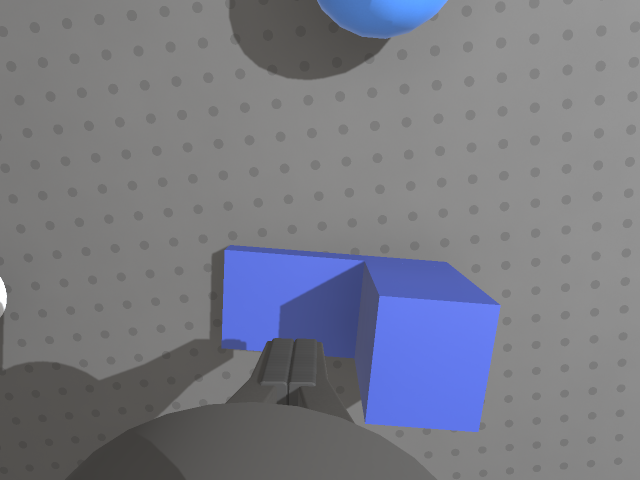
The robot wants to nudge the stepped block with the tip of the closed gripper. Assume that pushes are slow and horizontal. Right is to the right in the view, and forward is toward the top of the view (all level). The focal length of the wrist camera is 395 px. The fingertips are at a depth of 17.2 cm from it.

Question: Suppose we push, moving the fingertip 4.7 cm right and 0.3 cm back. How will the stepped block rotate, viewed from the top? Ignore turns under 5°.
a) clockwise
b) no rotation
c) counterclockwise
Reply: b

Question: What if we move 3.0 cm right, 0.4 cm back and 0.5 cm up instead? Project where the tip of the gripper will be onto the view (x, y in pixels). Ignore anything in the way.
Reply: (365, 367)

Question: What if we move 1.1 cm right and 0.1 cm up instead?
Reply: (320, 353)

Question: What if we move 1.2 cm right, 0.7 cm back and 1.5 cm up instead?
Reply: (322, 385)

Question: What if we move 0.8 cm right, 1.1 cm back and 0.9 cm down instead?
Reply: (312, 365)

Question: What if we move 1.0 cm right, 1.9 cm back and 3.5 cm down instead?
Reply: (317, 353)

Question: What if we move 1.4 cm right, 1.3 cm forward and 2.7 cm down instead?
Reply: (325, 302)

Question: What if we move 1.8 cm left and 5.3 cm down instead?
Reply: (268, 308)

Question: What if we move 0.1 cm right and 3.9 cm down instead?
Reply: (301, 317)
